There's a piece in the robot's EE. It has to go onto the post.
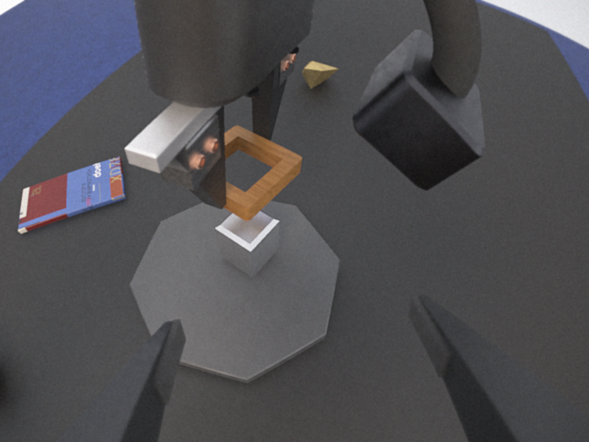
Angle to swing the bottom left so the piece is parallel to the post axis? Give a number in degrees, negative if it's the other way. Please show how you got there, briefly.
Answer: Bottom at [241, 175]
10 mm back along its center line: [241, 158]
If it were straight, that would be at [240, 158]
The difference has a component of 0.8 px right
At about 2.42 px/mm, that's 0.8 / 2.42 = 0.3 mm
Its top leans asin(0.3 / 10) = 2° that way, so its bottom points left
Answer: -2
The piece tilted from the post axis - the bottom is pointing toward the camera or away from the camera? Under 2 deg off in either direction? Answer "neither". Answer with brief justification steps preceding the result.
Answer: Bottom at [241, 175]
10 mm back along its center line: [241, 158]
If it were straight, that would be at [240, 158]
The difference has a component of 0.3 px away from the camera
At about 1.62 px/mm, that's 0.3 / 1.62 = 0.2 mm
Its top leans asin(0.2 / 10) = 1° that way, so its bottom points toward the camera
Answer: neither
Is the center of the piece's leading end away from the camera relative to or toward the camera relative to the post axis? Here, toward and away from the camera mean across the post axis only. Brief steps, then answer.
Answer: Bottom at [241, 175], post at [247, 222]
Gap along the axis ≈ 28.2 mm
Pushed straight on, it lands at [244, 216]
Its miss has a component of 6.1 px away from the camera
Scale that way ≈ 1.61 px/mm
Offset = 6.1 / 1.61 = 3.8 mm
Answer: Away
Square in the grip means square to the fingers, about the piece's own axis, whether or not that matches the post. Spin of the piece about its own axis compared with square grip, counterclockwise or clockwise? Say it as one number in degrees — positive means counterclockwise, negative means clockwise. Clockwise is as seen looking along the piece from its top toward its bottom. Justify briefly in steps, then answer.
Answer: Across its bottom, its midline runs from [210, 158] to [276, 195]
Square in the fingers, that would run from [204, 163] to [281, 188]
So it's rolled about 14° clockwise
Answer: -14
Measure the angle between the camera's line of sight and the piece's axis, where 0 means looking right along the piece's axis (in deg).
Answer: 46 deg
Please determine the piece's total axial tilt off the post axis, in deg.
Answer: 2 deg
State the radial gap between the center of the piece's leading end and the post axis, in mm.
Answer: 3.9 mm
